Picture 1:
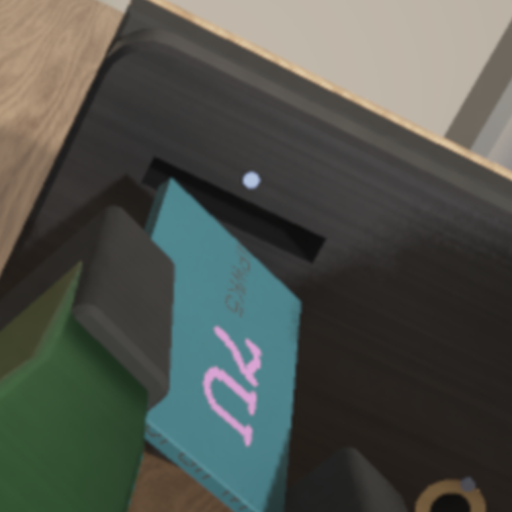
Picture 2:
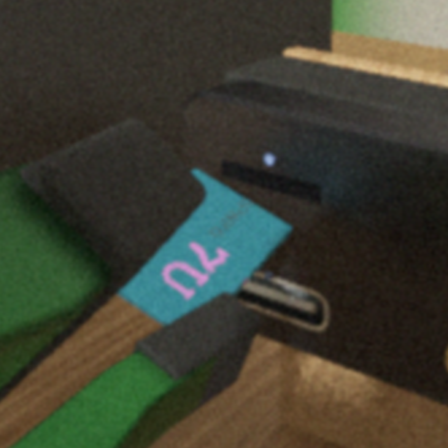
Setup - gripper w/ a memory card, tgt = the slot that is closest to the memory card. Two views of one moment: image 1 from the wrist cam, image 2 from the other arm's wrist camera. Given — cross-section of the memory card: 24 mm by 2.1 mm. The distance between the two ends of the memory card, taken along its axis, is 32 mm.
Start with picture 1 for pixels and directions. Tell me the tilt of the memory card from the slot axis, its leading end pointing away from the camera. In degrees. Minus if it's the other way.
-17.0
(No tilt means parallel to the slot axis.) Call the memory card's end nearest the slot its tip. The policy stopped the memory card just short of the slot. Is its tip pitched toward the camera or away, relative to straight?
Its tip is pitched toward the camera.
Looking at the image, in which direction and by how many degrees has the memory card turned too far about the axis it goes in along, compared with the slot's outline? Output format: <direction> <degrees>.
clockwise 21.3
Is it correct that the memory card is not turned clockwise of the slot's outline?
No
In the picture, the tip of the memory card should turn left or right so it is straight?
left
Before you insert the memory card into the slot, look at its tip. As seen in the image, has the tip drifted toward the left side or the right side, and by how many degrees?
The right side, 12.1 degrees
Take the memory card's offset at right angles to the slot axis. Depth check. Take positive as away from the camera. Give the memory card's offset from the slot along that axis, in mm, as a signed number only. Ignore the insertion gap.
+1.3
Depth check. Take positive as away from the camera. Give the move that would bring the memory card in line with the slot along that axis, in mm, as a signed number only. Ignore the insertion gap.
-1.3
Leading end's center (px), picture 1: [231, 244]
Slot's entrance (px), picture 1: [234, 210]
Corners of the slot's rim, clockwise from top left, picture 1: [154, 155], [327, 238], [312, 264], [140, 182]
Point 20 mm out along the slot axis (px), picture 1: [243, 269]
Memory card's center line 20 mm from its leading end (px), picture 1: [207, 366]
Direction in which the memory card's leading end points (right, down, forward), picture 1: [0.18, -0.51, 0.84]
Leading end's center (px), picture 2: [243, 200]
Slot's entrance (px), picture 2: [270, 181]
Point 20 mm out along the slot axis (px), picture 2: [207, 209]
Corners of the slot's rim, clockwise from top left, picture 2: [221, 158], [321, 185], [321, 204], [221, 177]
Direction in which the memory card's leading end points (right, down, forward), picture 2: [0.50, -0.60, 0.62]
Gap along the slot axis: 8.8 mm
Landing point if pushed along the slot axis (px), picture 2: [269, 188]
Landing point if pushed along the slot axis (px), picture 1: [228, 220]
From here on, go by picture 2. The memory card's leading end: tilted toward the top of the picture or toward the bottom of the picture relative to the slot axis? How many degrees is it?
17.1 deg up
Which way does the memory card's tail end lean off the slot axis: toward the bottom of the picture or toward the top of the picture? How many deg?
17.1 deg down
